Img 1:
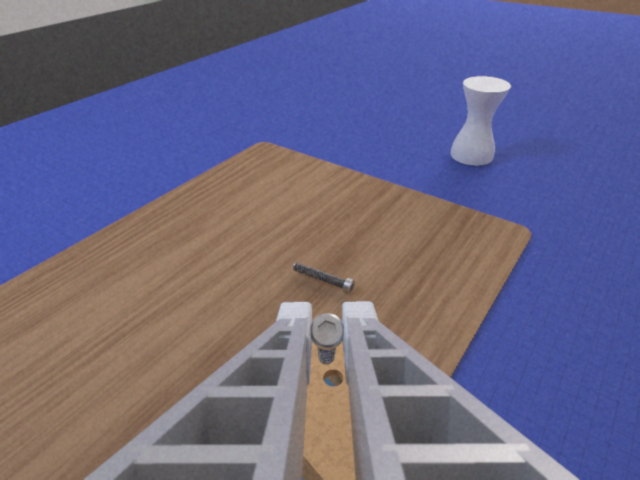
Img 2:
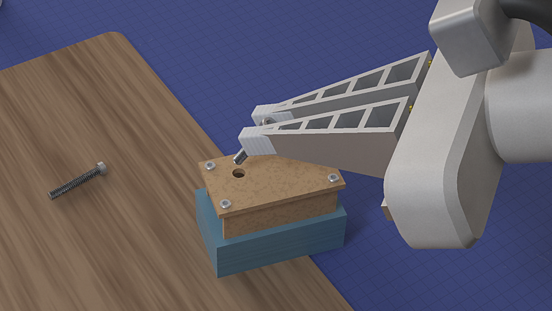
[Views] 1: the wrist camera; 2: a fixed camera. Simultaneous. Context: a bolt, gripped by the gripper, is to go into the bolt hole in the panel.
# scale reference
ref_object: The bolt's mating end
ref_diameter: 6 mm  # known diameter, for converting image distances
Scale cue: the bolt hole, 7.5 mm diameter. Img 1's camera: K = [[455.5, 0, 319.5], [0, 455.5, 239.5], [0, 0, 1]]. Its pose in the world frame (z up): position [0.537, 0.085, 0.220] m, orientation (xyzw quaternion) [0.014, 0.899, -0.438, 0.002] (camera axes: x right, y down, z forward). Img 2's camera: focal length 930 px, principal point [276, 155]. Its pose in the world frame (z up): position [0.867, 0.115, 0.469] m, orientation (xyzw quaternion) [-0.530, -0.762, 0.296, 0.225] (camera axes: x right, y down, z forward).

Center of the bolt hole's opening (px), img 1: [333, 377]
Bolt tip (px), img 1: [326, 356]
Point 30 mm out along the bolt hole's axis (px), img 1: [333, 322]
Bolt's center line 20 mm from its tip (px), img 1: [326, 344]
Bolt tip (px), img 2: [237, 160]
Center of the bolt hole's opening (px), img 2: [238, 173]
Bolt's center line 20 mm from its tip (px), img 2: [253, 142]
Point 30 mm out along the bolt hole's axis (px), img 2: [238, 135]
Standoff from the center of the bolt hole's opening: 12.7 mm
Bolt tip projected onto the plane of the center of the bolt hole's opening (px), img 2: [237, 176]
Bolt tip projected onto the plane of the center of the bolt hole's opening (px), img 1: [326, 378]

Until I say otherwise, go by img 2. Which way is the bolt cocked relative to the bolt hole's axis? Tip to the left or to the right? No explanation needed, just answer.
Left

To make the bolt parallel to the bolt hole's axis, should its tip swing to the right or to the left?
Right

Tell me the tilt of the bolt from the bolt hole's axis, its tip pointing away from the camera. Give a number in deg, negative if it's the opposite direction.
11

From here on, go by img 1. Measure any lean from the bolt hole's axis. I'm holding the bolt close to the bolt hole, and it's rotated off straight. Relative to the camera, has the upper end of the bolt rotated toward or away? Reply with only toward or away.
toward

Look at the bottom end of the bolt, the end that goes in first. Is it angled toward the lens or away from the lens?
away
